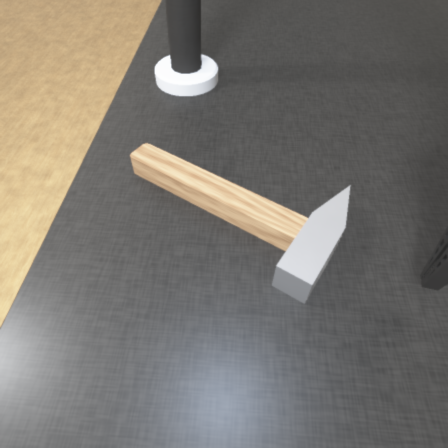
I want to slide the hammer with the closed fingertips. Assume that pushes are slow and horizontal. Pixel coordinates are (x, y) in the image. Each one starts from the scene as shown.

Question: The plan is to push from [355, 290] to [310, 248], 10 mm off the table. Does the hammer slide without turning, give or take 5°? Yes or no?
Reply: Yes

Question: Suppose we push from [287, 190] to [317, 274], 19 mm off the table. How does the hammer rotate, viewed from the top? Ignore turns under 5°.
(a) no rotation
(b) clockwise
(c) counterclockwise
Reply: c

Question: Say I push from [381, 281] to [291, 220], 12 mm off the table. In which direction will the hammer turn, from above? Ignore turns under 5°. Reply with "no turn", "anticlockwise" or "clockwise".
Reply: anticlockwise

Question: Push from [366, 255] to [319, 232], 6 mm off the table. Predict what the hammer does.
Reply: It slides, and turns counterclockwise by about 20° (seen from above).

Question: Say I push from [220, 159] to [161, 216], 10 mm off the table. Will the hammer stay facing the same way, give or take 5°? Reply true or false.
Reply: false

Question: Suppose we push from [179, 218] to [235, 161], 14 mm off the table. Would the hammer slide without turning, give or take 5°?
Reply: No.

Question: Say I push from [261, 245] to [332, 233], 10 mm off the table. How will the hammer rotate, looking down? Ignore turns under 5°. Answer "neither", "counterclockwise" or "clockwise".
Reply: clockwise

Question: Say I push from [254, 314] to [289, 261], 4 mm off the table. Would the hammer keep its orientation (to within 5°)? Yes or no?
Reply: Yes
